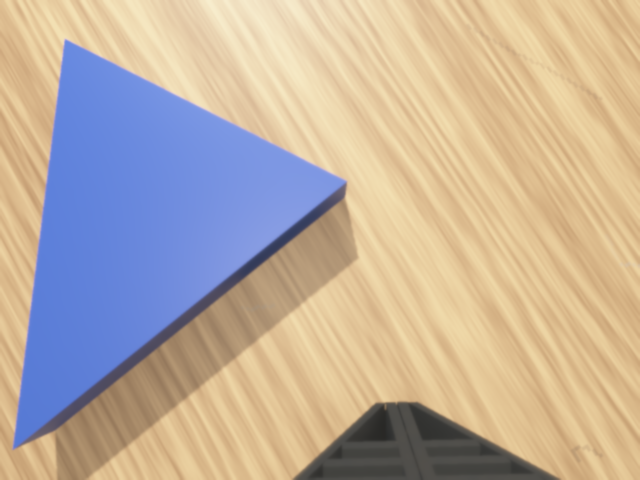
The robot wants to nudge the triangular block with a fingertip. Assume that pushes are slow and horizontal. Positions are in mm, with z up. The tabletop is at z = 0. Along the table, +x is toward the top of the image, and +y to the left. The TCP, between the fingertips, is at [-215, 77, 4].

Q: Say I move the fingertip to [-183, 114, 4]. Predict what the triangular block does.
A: It slides along with almost no turn.
